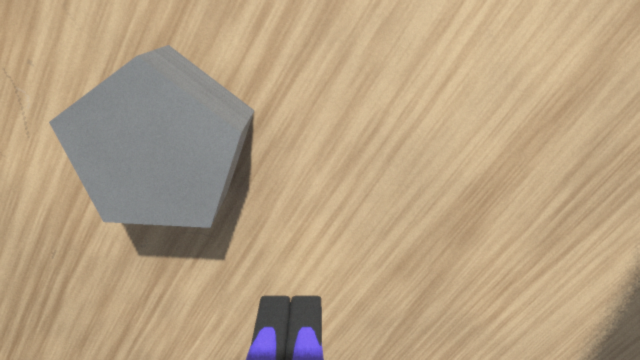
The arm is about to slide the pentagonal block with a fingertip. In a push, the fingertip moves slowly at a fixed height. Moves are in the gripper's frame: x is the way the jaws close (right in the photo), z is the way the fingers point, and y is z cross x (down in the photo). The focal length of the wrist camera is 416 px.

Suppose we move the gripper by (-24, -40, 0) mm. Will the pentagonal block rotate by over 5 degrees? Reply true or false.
false
